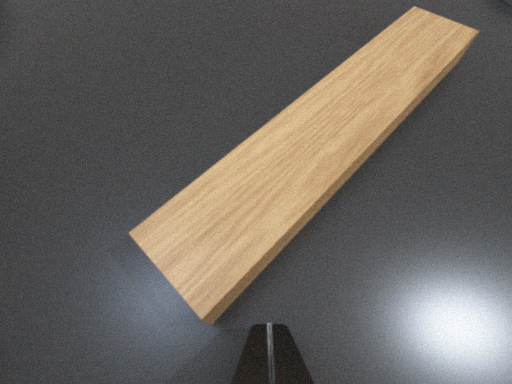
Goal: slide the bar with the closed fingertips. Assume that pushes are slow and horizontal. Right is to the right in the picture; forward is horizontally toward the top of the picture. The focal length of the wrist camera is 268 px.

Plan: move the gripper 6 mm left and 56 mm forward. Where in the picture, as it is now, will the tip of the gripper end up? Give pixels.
(251, 185)

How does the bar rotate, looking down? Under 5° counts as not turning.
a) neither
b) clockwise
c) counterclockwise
b

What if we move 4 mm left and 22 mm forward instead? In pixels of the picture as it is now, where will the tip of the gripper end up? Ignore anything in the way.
(257, 262)

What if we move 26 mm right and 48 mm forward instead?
(328, 199)

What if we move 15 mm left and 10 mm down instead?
(227, 331)

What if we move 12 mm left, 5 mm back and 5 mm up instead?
(230, 348)
